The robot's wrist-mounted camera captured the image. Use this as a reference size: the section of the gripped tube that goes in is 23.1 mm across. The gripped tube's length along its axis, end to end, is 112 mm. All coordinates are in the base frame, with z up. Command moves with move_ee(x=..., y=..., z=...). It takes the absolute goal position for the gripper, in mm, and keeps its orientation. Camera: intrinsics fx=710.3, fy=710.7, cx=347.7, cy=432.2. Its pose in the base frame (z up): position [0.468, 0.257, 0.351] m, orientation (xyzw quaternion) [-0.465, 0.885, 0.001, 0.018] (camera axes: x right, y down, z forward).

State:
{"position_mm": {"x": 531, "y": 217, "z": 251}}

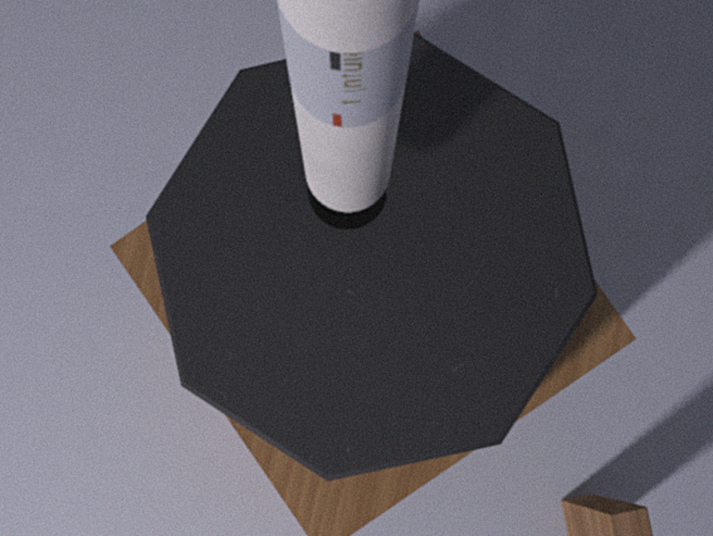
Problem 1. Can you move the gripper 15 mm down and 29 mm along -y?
move_ee(x=531, y=188, z=236)
